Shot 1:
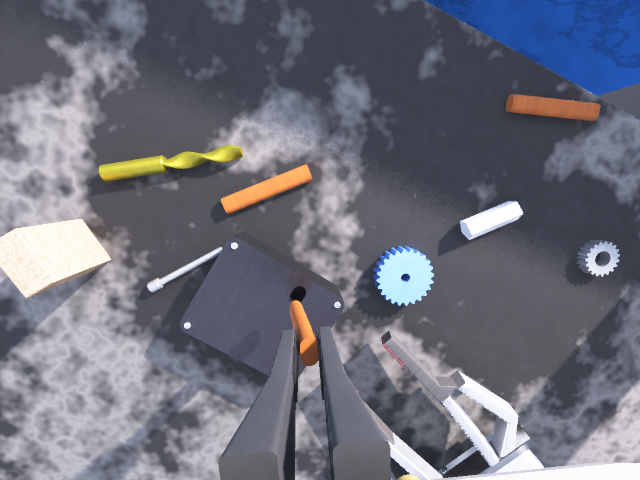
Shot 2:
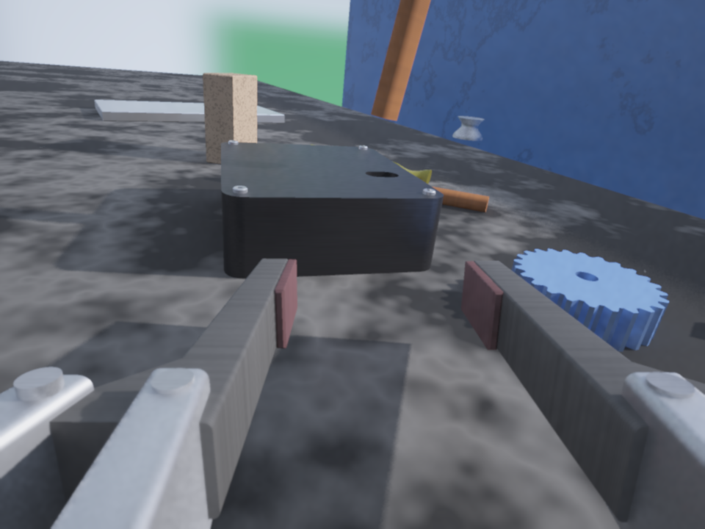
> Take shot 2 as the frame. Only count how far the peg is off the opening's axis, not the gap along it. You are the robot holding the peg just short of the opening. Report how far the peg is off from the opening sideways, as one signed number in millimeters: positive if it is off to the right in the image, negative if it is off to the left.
-2 mm
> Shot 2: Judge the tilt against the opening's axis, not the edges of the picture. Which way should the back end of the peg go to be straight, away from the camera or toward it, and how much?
Toward the camera, 2 degrees.
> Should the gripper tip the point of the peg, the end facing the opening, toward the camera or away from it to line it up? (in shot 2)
Away from it
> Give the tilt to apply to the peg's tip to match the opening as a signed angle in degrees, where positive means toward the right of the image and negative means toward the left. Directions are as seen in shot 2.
+9°
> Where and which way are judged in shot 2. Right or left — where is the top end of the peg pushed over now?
It is pushed over to the right.
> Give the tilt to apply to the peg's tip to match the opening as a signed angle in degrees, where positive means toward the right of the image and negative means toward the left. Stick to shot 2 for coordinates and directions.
+9°
